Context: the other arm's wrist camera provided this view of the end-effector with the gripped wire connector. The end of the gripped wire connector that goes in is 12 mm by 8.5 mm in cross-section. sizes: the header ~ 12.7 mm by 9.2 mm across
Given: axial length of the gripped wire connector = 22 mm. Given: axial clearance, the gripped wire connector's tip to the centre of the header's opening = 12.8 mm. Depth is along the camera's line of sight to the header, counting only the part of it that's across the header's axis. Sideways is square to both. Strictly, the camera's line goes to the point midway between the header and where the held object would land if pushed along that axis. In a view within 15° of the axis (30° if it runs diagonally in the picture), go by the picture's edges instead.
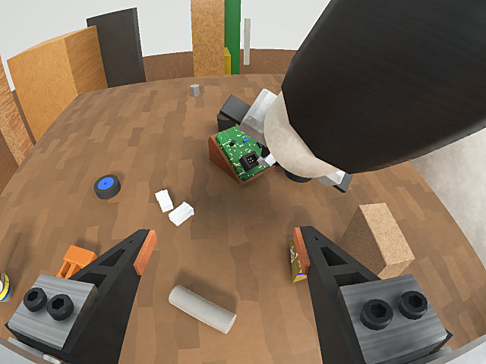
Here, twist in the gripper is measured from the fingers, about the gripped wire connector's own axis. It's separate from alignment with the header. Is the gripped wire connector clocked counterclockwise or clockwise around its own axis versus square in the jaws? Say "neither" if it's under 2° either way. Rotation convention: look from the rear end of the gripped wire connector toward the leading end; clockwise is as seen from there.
Clockwise
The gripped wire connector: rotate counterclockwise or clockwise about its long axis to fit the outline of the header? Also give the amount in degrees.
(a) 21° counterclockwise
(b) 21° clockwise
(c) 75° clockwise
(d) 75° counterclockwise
b
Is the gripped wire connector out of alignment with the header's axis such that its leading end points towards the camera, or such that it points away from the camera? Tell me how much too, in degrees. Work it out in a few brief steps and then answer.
Leading end at (262,159)
20 mm back along its center line: (271,158)
If it were straight, that would be at (271,151)
The difference has a component of 4.4 px towards the camera
At about 0.77 px/mm, that's 4.4 / 0.77 = 5.7 mm
Its rear end leans asin(5.7 / 20) = 17° that way, so its leading end points away from the camera
Final answer: 17° away
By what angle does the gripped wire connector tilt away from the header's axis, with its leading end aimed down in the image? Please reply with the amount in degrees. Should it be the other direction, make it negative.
-14
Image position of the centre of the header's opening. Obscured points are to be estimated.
(252,159)
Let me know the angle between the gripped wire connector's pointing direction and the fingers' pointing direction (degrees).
13
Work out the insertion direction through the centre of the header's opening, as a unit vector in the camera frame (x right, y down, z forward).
[-0.38, 0.32, 0.87]
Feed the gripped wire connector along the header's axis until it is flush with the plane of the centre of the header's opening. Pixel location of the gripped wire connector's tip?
(257,163)
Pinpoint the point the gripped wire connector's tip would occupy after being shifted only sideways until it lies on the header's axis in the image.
(256,154)
